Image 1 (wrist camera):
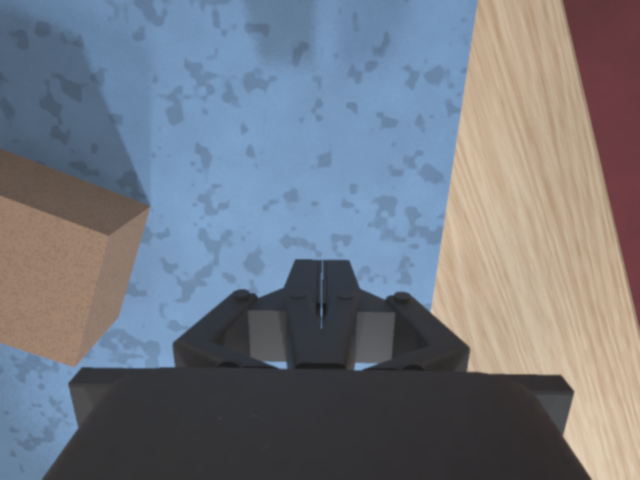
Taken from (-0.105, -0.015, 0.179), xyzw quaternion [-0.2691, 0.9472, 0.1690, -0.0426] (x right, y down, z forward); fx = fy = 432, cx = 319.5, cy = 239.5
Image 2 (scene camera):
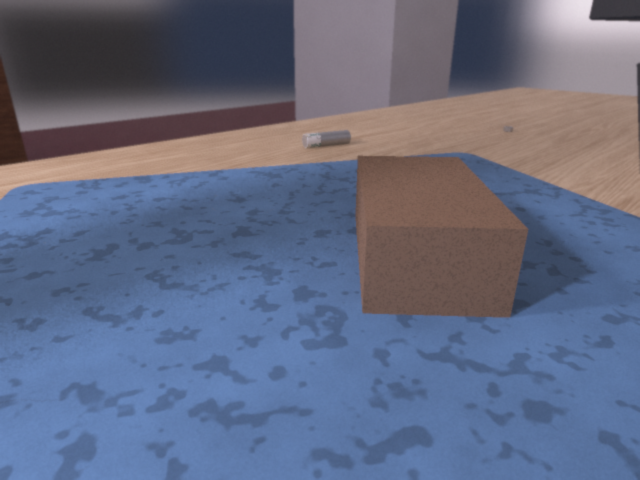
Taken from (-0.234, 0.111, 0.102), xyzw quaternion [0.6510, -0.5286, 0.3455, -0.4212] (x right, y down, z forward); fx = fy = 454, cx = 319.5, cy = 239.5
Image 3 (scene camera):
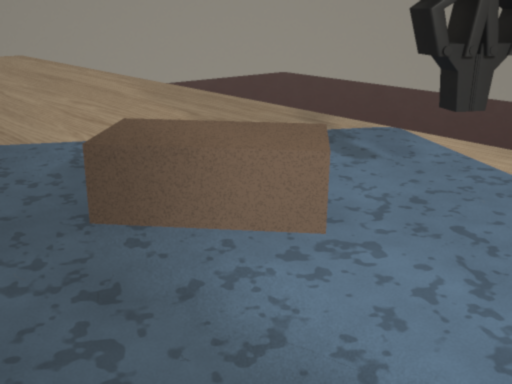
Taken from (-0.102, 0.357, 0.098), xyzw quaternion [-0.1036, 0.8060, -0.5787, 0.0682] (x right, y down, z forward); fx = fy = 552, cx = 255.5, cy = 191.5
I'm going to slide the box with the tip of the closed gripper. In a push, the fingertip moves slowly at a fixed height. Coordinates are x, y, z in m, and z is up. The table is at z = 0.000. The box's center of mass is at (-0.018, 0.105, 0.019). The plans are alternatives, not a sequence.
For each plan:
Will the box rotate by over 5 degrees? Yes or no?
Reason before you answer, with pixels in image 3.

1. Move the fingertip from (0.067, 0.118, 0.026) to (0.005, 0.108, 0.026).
Center of mass: (215, 170)
Path: (48, 151) to (169, 155)
The line of the push goes through the center of mass.
That leaves almost no lever to turn it.
Answer: No

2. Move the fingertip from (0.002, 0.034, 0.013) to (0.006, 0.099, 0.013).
Center of mass: (215, 170)
Path: (220, 146) to (176, 174)
Looking along the push, its line passes 0.024 m right of the center of mass.
Pushing on the right turns it counterclockwise.
Answer: Yes

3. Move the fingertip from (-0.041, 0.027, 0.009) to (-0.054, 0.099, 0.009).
Center of mass: (215, 170)
Path: (290, 155) to (287, 192)
Looking along the push, its line passes 0.037 m left of the center of mass.
Pushing on the left turns it clockwise.
Answer: Yes

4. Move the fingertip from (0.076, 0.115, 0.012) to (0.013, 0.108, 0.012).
Center of mass: (215, 170)
Path: (39, 174) to (157, 180)
The line of the push goes through the center of mass.
That leaves almost no lever to turn it.
Answer: No
